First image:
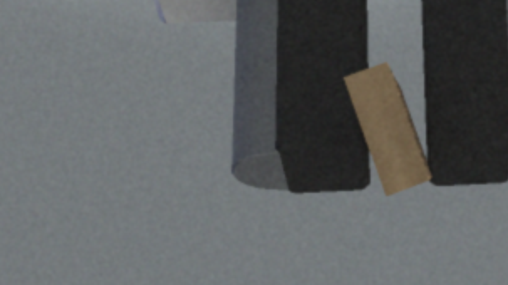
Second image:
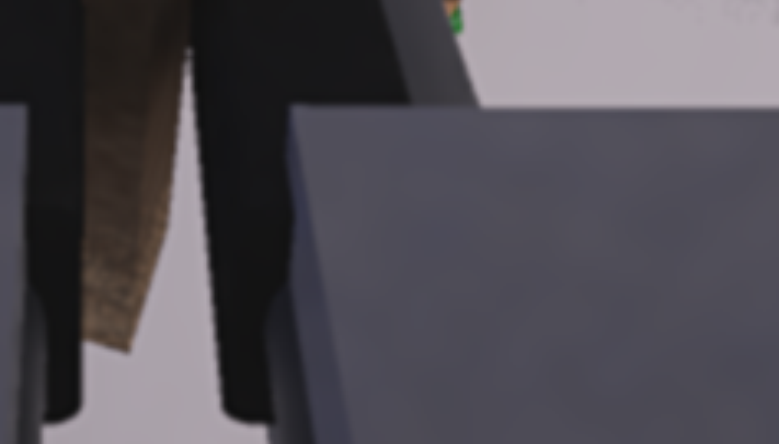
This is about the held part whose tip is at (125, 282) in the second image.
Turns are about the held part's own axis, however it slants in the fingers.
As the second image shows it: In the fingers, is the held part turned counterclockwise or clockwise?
Clockwise
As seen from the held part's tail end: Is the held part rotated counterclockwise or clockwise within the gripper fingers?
Clockwise
